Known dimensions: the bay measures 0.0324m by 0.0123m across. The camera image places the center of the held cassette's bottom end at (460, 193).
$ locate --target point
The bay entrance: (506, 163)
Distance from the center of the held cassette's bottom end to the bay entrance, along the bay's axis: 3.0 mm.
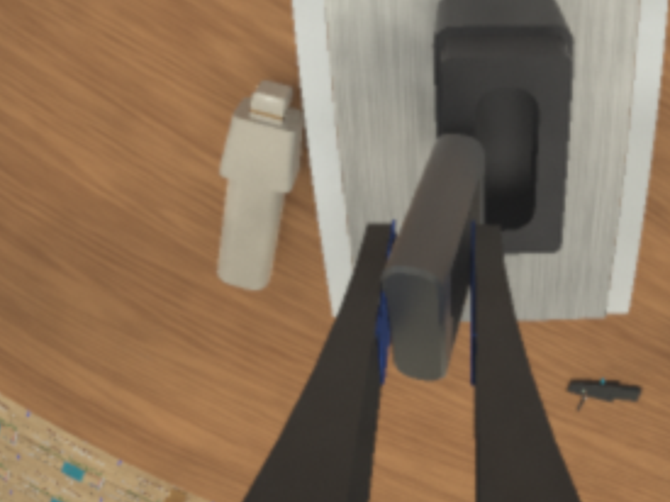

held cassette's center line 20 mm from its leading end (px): (436, 266)
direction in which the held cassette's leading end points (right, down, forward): [0.22, -0.57, 0.79]
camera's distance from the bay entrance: 13.7 cm
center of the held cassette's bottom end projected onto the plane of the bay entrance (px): (460, 185)
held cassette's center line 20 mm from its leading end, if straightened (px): (460, 254)
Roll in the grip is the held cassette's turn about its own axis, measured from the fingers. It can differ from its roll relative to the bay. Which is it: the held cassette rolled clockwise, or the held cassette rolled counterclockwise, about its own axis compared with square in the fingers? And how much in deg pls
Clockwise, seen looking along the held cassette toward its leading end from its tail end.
counterclockwise, 1°
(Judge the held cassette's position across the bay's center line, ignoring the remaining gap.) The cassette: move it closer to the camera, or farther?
Closer
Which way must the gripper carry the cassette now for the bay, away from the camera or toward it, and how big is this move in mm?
Toward the camera, 4.5 mm.
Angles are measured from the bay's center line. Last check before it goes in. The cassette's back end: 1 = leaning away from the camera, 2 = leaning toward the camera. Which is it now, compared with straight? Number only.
1
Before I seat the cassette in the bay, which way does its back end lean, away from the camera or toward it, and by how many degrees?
Away from the camera, by 9 degrees.
